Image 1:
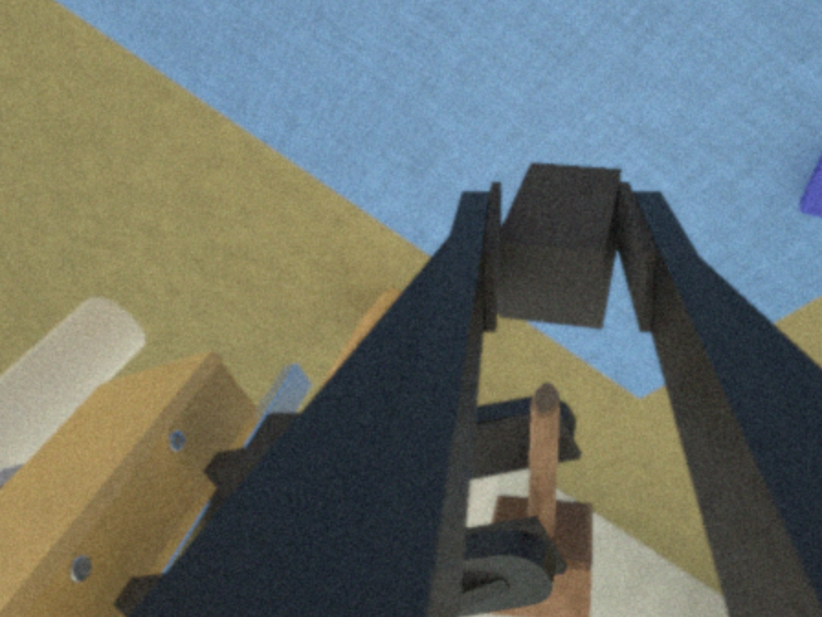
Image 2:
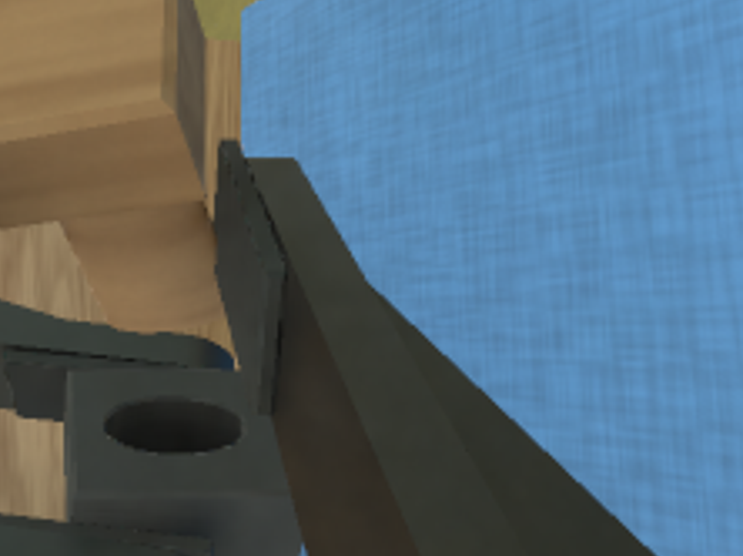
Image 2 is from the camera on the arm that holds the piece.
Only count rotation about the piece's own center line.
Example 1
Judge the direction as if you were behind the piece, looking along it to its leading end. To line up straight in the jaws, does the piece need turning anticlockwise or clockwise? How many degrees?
4° anticlockwise

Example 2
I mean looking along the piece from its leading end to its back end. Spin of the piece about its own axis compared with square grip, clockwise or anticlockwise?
Anticlockwise
